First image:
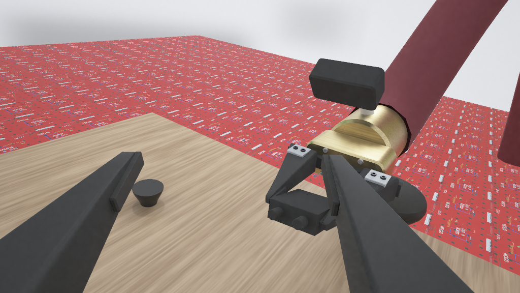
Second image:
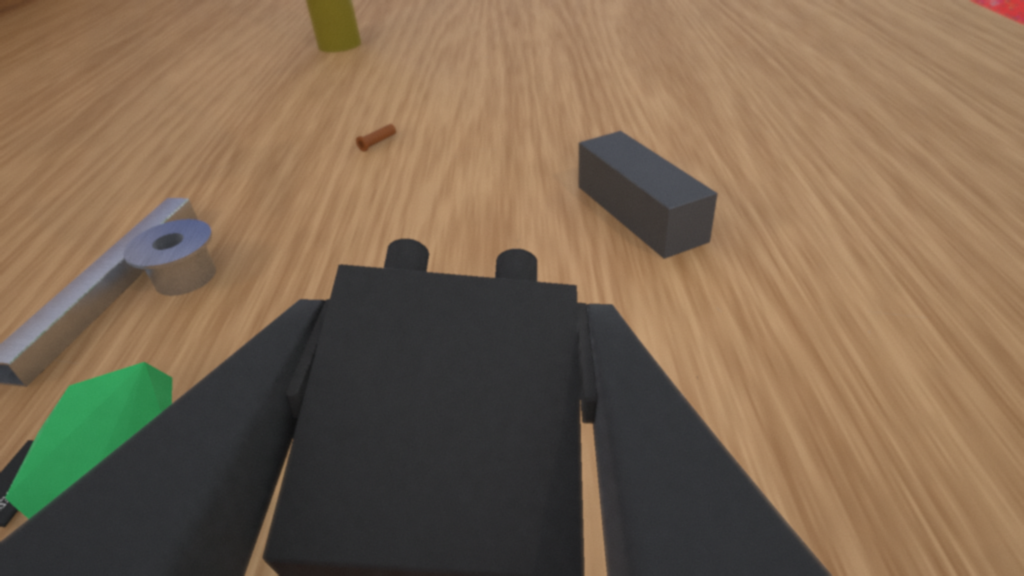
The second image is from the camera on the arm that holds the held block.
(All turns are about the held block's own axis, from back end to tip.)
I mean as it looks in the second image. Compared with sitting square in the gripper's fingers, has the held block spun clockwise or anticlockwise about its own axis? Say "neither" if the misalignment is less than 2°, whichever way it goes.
clockwise

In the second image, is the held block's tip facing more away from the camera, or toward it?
away

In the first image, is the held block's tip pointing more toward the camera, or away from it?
toward

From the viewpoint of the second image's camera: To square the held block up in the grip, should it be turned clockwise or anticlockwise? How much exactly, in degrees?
anticlockwise, 6°

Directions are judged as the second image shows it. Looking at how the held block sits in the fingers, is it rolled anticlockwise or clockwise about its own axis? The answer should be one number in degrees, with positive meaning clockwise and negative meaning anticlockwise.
6
